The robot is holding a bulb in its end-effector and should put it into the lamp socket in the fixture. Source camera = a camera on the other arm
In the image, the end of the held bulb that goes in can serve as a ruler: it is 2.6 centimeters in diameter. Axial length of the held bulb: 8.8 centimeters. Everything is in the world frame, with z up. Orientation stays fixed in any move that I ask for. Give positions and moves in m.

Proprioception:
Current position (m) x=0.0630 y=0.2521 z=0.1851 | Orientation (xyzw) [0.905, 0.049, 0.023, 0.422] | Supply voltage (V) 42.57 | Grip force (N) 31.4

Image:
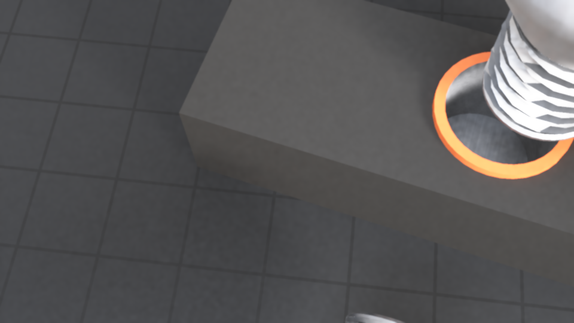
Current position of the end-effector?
x=0.0630 y=0.2521 z=0.1851

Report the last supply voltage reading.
42.57 V

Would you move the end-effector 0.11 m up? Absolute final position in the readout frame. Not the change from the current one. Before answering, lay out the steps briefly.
Now at x=0.0630 y=0.2521 z=0.1851
Move by x=0.0000 y=0.0000 z=0.1100
x: 0.0630 + 0.0000 = 0.0630
y: 0.2521 + 0.0000 = 0.2521
z: 0.1851 + 0.1100 = 0.2951
Answer: x=0.0630 y=0.2521 z=0.2951
